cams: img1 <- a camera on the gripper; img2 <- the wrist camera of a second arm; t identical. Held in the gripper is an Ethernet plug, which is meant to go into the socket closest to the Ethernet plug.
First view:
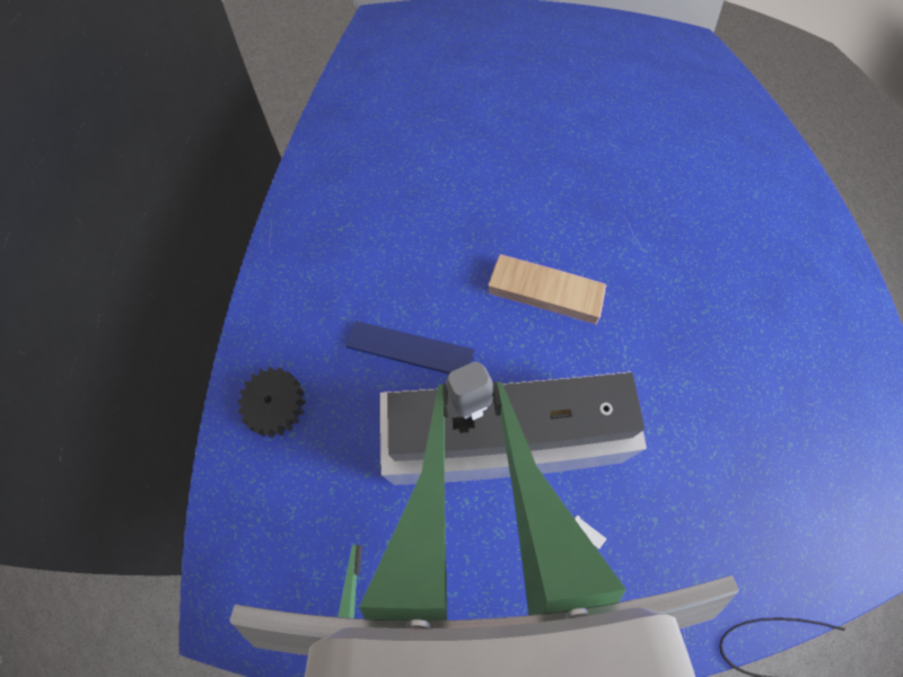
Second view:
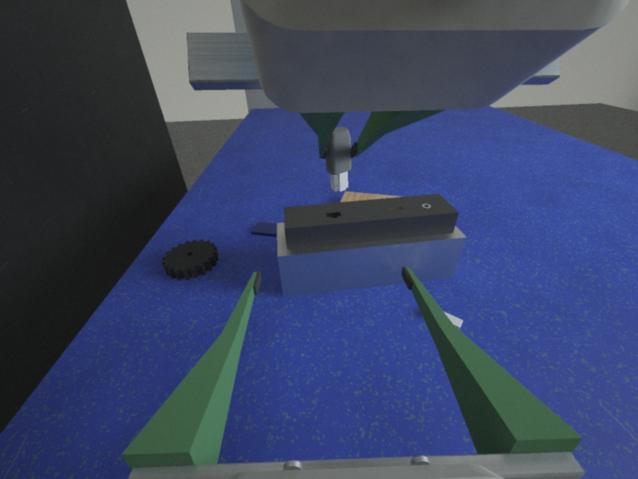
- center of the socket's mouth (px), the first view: (463, 422)
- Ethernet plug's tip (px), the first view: (473, 407)
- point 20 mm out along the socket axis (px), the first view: (463, 412)
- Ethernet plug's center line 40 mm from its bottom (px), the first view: (468, 381)
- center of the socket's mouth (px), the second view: (333, 214)
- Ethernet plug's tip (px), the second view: (339, 188)
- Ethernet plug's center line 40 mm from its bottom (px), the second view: (337, 136)
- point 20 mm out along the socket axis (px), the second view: (333, 192)
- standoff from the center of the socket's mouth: 22.9 mm
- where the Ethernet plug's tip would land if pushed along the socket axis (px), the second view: (339, 213)
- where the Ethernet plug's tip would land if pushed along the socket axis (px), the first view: (472, 420)

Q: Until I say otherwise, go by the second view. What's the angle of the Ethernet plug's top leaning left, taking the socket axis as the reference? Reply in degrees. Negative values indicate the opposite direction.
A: 3

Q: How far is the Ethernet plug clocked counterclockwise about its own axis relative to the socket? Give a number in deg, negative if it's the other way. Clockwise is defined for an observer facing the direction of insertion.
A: 20

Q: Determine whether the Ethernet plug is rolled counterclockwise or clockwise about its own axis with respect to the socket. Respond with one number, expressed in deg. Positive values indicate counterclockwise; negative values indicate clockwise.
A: 20

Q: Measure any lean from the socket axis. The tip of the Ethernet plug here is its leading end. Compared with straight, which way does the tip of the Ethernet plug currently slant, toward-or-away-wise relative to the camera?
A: Away from the camera

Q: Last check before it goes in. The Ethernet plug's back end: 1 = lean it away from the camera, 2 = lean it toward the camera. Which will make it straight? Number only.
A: 1

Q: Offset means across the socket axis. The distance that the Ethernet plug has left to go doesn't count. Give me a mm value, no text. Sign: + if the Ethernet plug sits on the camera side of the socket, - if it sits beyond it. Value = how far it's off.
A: -1.7

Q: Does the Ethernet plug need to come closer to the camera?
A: Yes.
